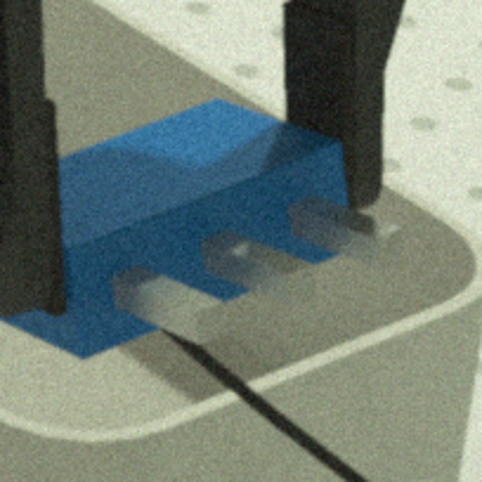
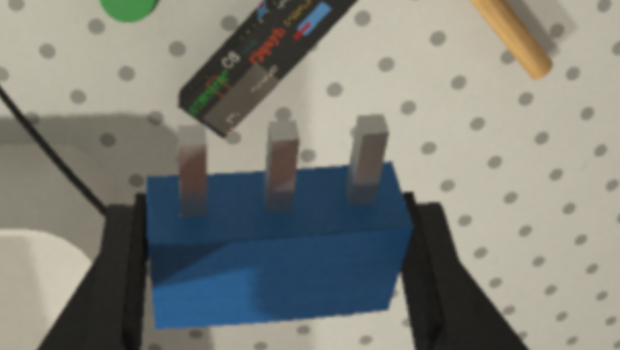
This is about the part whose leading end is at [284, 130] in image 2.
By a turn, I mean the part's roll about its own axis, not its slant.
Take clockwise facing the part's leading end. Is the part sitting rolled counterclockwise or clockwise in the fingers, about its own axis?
Counterclockwise
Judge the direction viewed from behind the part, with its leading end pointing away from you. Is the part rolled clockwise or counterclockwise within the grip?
Clockwise
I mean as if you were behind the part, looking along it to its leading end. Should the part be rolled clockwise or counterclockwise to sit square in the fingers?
Counterclockwise
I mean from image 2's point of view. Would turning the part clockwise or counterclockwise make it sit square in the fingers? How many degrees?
Clockwise, 5 deg
